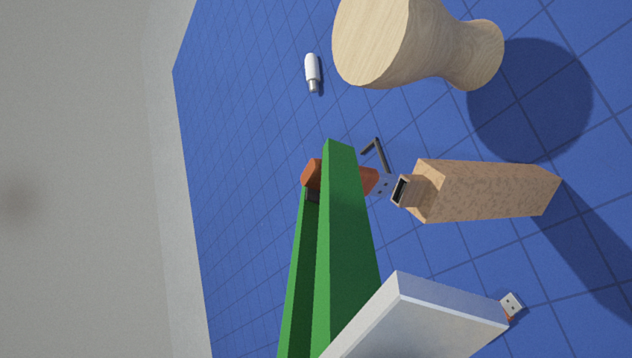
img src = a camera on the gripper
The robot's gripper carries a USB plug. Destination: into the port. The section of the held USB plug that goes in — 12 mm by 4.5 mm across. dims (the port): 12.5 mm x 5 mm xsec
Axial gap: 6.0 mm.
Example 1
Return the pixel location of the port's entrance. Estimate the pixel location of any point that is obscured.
(399, 190)

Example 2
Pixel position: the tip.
(390, 186)

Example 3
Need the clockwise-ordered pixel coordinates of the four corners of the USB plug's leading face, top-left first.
(395, 174), (399, 181), (385, 198), (382, 191)

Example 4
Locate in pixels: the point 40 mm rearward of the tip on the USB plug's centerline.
(318, 174)

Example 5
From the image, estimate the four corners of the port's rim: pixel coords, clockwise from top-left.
(400, 177), (407, 182), (398, 204), (391, 199)

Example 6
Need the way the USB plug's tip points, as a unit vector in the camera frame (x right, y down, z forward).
[0.86, 0.14, 0.49]

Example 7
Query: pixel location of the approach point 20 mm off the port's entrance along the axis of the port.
(367, 191)

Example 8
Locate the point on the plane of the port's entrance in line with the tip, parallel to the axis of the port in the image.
(399, 186)

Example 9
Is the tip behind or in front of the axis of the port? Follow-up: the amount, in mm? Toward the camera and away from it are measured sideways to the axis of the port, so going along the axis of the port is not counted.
In front, 0.1 mm

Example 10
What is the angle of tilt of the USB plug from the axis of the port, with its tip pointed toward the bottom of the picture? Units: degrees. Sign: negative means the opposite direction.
7.7

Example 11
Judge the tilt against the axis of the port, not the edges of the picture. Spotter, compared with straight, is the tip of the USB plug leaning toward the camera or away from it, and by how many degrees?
Toward the camera, 3.4°

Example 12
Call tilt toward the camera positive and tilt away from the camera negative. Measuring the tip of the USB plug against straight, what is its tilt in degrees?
+3.4°

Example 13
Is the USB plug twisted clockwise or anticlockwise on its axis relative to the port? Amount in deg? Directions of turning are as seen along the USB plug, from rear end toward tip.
Clockwise, 16.4°

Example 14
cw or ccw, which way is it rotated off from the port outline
cw
